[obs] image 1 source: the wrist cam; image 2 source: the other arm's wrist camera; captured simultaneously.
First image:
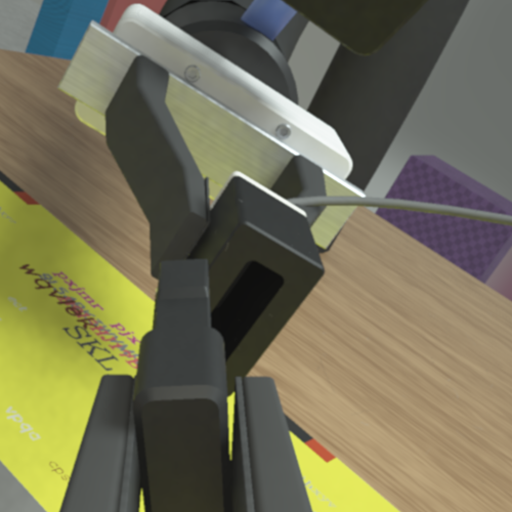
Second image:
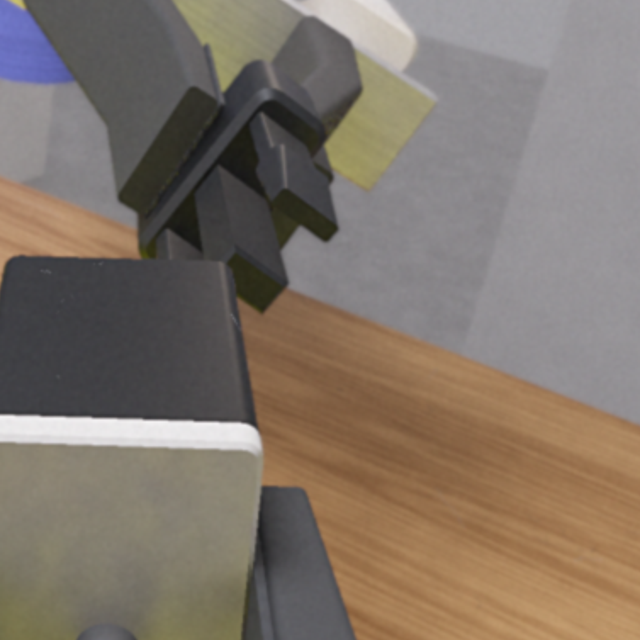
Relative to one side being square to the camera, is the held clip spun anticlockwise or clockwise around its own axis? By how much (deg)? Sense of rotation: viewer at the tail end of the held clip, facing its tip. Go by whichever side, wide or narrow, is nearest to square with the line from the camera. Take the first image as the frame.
anticlockwise, 4°

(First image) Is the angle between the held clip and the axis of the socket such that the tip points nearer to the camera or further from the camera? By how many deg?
nearer, 1°

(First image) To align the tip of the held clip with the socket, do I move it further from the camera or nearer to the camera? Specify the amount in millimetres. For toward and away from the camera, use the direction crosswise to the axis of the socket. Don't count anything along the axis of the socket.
further, 11.5 mm

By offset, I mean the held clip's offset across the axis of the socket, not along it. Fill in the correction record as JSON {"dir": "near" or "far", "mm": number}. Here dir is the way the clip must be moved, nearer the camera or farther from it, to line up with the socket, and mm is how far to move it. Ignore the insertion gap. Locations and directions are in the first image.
{"dir": "far", "mm": 11.5}

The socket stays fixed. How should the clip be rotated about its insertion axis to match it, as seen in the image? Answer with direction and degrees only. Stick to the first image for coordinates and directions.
clockwise 35 degrees

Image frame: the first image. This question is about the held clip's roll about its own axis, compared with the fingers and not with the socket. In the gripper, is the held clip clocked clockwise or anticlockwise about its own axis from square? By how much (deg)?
anticlockwise, 4°

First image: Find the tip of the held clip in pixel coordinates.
(187, 317)

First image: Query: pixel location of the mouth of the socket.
(234, 315)

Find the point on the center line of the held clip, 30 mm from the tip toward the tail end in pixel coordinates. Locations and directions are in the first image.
(186, 434)

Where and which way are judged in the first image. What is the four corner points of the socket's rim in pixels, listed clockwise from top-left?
(250, 257), (287, 279), (220, 369), (184, 350)

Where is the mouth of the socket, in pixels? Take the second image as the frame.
(112, 432)

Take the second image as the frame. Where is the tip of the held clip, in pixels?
(248, 281)

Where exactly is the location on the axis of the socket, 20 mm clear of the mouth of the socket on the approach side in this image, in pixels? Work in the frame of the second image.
(115, 330)

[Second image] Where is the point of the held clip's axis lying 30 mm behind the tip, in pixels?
(227, 181)

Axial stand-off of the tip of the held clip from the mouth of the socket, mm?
21.8 mm

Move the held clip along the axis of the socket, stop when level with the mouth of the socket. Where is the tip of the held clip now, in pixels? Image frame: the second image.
(268, 386)

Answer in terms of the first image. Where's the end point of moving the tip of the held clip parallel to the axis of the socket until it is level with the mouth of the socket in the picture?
(188, 260)
